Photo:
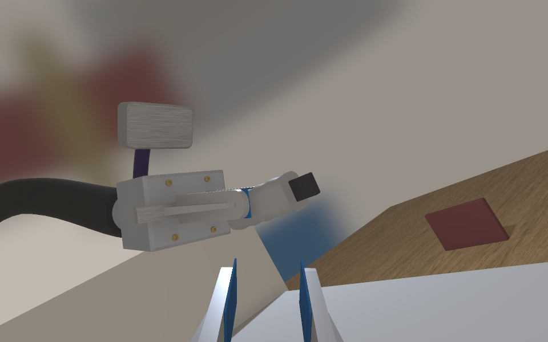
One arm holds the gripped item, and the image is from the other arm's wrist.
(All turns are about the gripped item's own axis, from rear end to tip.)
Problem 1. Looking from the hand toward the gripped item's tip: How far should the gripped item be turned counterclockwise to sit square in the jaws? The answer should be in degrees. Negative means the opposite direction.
+12.6
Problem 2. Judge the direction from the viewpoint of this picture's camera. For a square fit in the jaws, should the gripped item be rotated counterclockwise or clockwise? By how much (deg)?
12.6° clockwise
